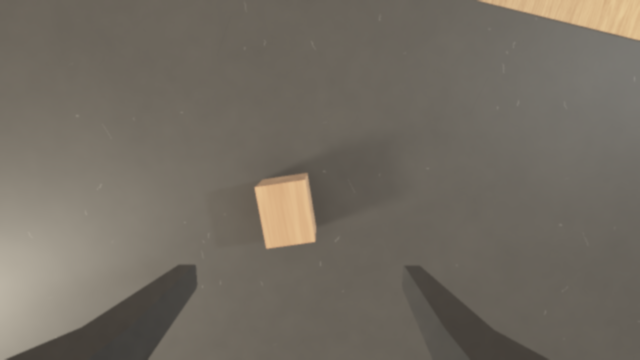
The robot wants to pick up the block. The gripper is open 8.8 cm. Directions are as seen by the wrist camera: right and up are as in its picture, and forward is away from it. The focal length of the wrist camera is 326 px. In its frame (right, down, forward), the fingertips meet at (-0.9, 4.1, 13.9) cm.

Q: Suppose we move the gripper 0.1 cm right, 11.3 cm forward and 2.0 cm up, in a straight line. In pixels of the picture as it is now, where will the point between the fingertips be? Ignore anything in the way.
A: (310, 206)

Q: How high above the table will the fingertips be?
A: -1.3 cm

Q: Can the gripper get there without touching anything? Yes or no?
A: No
